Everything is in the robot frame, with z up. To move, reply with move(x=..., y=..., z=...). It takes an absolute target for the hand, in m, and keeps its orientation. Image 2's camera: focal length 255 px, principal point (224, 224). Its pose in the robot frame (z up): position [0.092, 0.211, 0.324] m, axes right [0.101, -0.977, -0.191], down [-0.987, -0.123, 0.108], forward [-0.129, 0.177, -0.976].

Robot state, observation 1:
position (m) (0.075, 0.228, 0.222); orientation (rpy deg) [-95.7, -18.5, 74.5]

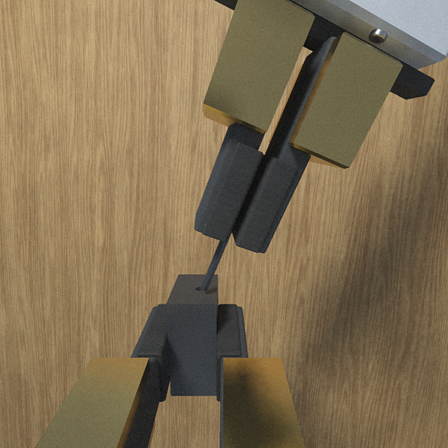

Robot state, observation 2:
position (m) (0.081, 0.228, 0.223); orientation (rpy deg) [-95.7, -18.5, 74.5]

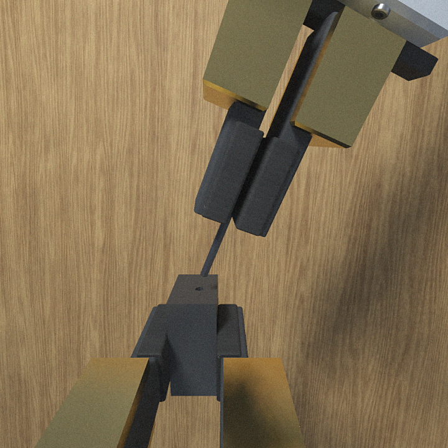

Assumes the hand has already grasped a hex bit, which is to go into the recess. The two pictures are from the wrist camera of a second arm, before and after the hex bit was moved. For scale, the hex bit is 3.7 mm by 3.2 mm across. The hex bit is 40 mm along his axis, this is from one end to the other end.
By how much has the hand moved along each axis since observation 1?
(0.006, 0.000, 0.001)
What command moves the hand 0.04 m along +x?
move(x=0.121, y=0.228, z=0.223)
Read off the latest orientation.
[-95.7, -18.5, 74.5]
